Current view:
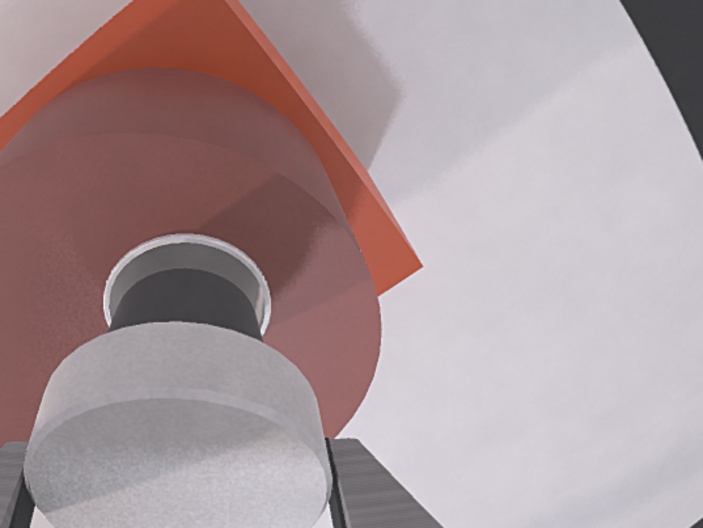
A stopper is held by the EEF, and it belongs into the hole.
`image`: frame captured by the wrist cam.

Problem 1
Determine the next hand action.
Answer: It's lined up and straight, so guide it straight in.
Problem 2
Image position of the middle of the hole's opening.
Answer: (186, 310)
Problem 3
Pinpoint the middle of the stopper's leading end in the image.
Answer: (185, 329)
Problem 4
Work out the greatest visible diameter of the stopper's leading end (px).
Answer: 143
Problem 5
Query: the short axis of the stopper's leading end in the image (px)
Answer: 113
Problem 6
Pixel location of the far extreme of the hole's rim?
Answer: (183, 369)
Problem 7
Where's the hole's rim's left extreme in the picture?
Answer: (108, 305)
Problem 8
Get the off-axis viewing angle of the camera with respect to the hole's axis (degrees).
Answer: 36
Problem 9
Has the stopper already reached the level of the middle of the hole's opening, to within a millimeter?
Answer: no
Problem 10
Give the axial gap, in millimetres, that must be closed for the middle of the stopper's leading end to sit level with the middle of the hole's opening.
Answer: 6.5 mm
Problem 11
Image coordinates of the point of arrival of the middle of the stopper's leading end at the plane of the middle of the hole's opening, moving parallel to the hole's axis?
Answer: (186, 311)
